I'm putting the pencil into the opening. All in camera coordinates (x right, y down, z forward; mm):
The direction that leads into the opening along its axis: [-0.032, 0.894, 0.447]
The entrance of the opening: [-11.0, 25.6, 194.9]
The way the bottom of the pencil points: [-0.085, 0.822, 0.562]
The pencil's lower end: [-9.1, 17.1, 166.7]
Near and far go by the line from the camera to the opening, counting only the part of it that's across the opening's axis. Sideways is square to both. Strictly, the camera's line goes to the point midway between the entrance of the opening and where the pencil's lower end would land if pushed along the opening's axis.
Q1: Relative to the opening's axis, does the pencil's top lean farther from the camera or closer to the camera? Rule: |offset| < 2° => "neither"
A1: closer
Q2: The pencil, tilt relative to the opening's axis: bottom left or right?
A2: left
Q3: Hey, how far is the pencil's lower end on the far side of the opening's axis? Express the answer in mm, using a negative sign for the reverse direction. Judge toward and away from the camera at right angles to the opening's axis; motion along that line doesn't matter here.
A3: -21
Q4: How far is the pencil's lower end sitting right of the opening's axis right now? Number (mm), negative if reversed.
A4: 0
